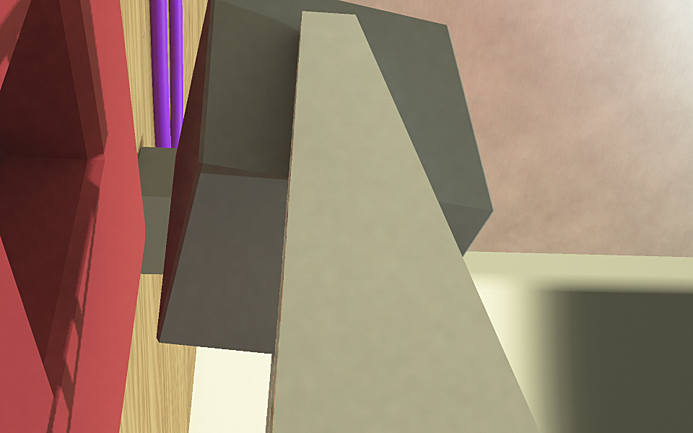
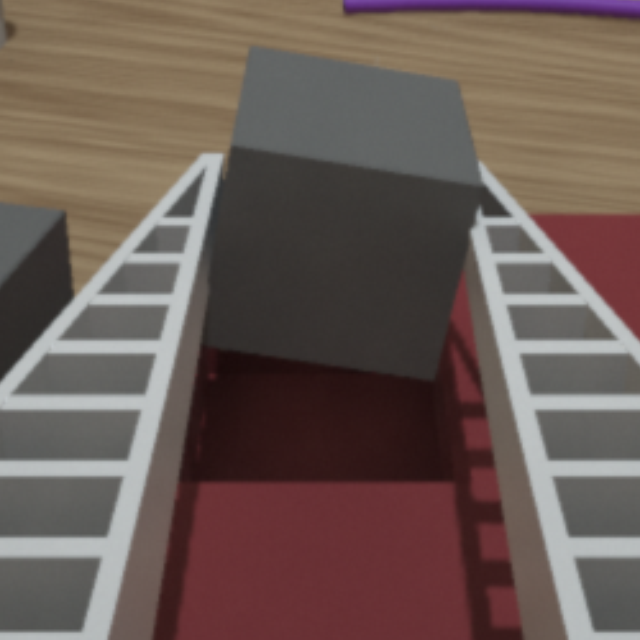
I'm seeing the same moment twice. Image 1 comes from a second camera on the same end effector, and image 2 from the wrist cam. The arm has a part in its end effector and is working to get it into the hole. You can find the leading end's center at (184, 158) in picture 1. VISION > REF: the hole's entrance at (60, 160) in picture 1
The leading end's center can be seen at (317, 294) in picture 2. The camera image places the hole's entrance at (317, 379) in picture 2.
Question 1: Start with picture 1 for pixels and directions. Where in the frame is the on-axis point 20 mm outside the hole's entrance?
(237, 167)

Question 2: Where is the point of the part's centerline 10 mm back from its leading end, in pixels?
(267, 172)

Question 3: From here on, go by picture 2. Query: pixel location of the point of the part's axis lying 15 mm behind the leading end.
(336, 204)

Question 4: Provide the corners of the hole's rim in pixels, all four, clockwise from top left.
(205, 304), (433, 304), (455, 471), (174, 471)

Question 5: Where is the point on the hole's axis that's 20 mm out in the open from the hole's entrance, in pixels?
(316, 261)

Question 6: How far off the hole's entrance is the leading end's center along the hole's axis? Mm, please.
13.8 mm

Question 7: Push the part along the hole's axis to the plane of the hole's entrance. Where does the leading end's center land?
(318, 374)

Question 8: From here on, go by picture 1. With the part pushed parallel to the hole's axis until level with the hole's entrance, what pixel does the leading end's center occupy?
(62, 153)

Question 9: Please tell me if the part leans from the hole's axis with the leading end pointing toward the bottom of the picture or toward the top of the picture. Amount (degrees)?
up, 7°

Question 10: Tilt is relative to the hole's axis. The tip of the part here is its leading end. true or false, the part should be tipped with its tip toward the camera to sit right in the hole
false

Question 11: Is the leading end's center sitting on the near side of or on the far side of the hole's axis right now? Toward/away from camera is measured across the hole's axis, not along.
far side

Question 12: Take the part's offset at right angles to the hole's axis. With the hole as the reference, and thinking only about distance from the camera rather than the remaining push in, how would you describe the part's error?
Further from the camera than the target

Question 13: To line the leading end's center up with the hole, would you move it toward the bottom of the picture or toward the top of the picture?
down

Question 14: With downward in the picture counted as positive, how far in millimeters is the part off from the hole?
-0.8 mm
